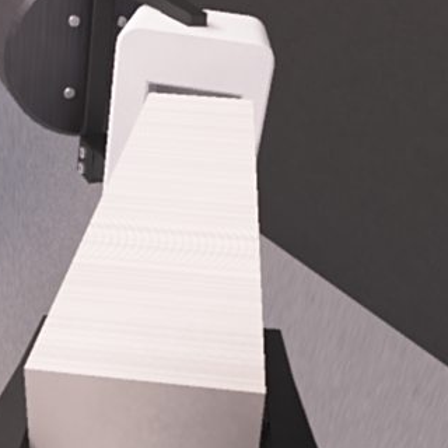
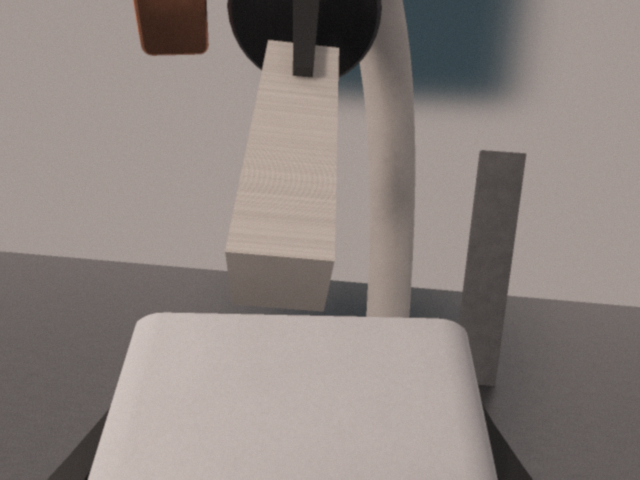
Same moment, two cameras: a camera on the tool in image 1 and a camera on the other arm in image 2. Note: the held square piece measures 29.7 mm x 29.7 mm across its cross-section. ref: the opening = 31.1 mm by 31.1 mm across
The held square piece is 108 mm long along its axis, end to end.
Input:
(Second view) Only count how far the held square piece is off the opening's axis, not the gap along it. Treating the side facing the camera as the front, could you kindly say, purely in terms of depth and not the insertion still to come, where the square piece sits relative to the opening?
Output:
Behind it
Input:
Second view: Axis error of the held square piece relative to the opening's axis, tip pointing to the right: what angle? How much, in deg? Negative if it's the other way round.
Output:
-1
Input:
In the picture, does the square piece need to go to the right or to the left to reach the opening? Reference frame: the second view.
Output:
It needs to go to the right.
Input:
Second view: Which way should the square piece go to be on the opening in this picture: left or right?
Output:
right
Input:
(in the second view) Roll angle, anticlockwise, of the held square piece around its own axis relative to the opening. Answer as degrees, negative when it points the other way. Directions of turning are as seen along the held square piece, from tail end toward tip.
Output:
+5
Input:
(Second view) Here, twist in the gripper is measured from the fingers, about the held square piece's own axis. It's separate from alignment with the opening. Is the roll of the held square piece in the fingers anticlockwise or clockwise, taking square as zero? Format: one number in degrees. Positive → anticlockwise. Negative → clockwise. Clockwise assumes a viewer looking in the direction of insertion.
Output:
0
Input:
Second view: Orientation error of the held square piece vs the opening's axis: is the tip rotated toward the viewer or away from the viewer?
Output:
away
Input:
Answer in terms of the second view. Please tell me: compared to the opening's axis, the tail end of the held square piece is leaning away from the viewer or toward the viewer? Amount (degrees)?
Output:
2 degrees toward
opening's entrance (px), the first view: (188, 133)
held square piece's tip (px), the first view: (198, 144)
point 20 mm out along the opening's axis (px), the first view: (185, 157)
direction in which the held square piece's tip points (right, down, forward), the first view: [0.09, -0.36, 0.93]
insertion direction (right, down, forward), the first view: [0.07, -0.35, 0.93]
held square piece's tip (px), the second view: (279, 284)
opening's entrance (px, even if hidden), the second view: (300, 365)
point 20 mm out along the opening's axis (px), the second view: (303, 297)
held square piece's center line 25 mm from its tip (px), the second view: (286, 219)
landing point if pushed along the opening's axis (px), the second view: (271, 369)
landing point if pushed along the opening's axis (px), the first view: (201, 114)
